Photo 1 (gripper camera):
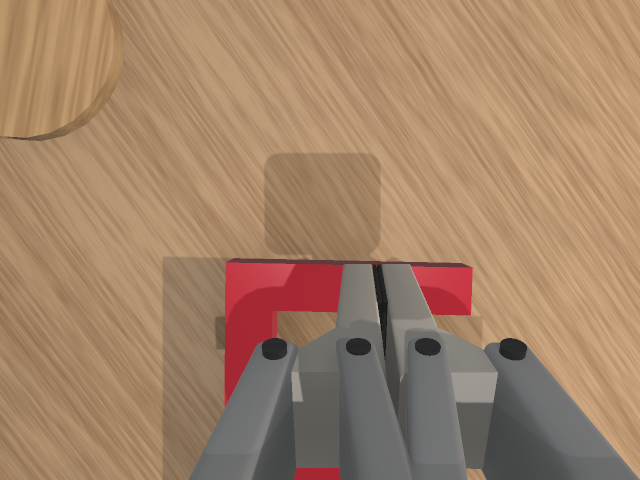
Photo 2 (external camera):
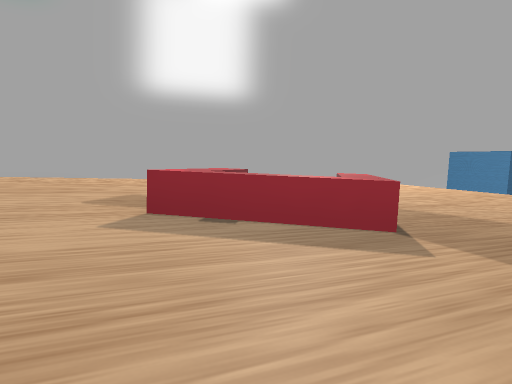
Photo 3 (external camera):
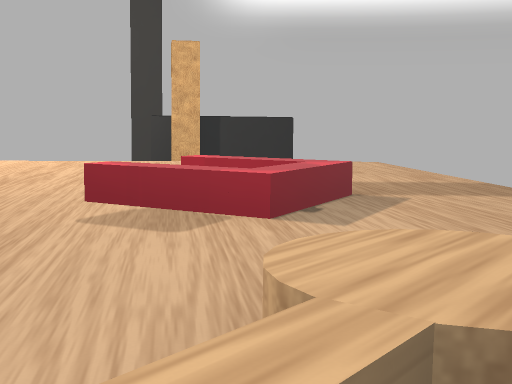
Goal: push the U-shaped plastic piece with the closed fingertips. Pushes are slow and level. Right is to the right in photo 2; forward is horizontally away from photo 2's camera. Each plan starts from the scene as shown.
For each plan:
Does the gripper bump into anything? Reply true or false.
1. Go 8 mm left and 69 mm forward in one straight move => false
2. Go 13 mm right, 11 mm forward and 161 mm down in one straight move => true
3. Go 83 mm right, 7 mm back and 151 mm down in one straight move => false
